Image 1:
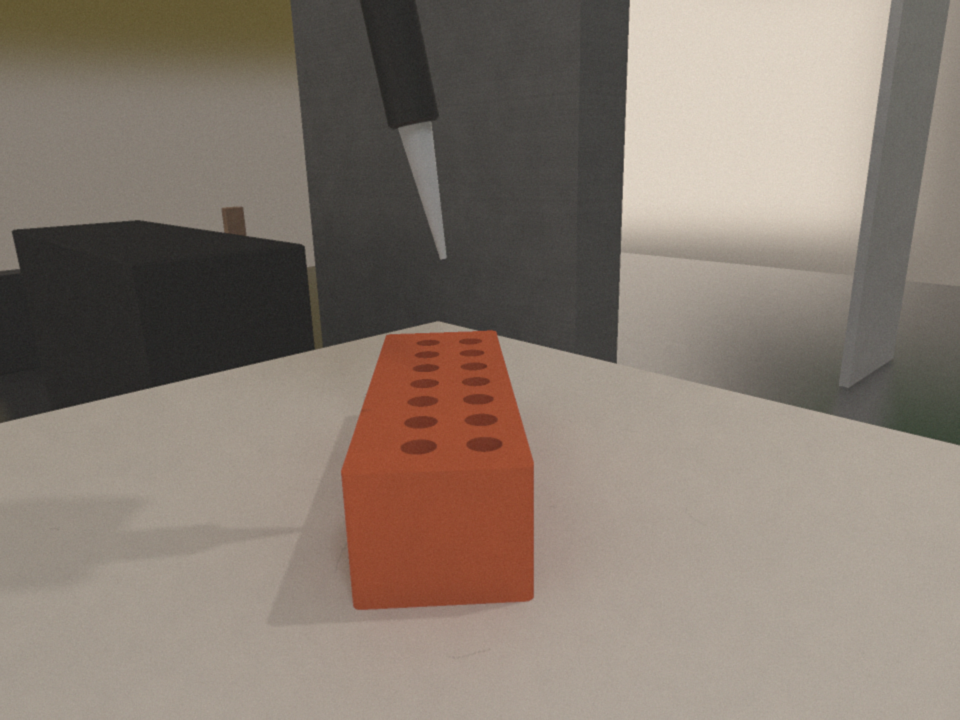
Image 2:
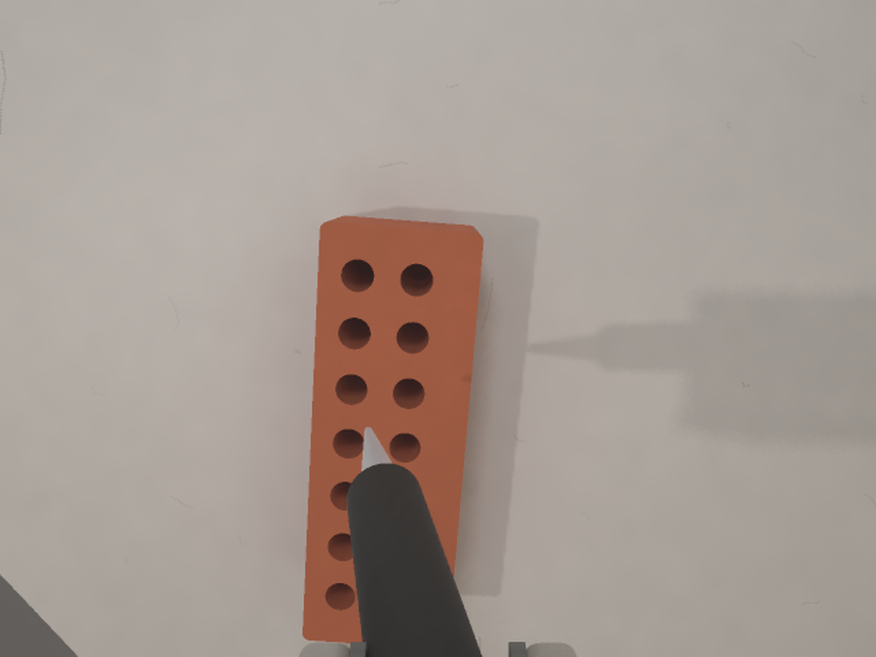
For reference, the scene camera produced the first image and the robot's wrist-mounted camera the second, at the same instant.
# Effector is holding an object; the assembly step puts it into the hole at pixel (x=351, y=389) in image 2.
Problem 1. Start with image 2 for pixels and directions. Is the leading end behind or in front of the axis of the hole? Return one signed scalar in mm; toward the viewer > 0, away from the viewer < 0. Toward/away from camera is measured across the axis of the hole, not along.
6
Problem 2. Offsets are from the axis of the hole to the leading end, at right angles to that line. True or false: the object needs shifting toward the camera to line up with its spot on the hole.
False
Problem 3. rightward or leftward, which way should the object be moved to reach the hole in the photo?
leftward
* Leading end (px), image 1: (443, 258)
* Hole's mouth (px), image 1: (478, 399)
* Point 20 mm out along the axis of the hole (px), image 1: (476, 341)
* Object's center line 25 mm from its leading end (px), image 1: (425, 176)
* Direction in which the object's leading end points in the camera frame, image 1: [0.19, 0.93, 0.30]
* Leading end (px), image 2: (368, 430)
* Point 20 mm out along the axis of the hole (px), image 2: (343, 408)
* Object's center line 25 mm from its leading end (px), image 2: (377, 468)
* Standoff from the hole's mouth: 48 mm
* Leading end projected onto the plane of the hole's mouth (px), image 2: (382, 379)
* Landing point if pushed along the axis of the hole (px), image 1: (449, 404)
